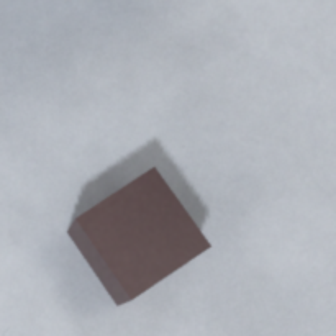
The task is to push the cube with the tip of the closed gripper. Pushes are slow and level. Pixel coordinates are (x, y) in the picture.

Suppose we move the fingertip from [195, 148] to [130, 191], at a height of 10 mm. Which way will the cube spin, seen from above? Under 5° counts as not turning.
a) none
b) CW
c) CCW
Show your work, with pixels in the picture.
In the picture, it goes mostly left.
The center of mass is at [135, 238]. Projected to the push's height, it's at [132, 241].
The push's line passes above the center of mass.
Pushing left, above the center of mass, turns it counterclockwise.
Answer: c
